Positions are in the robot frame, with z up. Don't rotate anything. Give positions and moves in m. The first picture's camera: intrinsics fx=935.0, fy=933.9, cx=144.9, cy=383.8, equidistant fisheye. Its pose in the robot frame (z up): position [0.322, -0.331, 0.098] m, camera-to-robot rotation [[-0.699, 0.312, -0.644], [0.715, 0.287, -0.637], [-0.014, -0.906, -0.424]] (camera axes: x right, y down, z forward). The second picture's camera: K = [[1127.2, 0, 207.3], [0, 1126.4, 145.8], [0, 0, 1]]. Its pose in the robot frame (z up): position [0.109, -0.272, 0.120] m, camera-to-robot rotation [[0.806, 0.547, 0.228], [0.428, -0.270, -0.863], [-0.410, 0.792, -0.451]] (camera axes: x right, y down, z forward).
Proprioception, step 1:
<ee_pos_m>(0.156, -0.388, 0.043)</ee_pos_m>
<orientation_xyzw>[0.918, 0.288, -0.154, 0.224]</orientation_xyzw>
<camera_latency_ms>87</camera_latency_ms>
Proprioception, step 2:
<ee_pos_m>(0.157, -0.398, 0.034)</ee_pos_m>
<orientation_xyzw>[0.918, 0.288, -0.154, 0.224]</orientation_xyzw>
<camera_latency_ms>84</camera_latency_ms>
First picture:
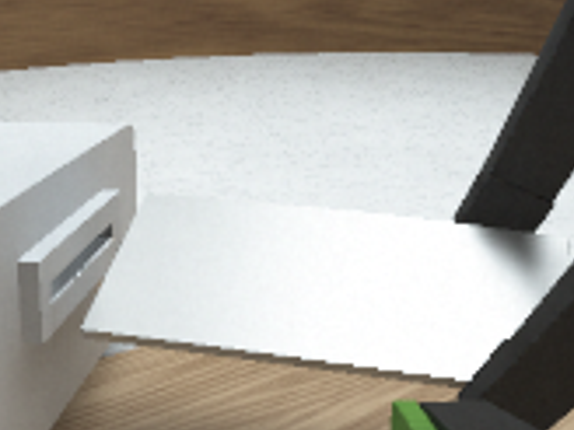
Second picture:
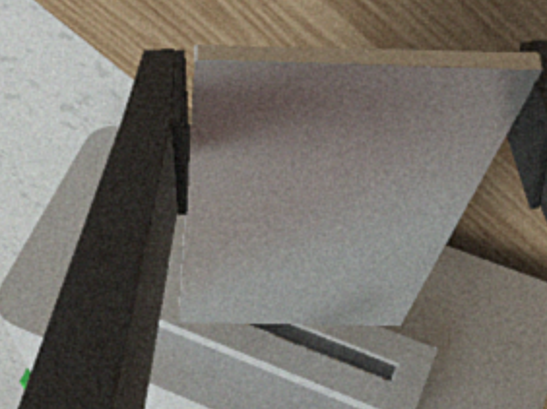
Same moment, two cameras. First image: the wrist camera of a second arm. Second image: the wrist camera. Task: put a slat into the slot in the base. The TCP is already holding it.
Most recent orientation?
[0.918, 0.288, -0.154, 0.224]
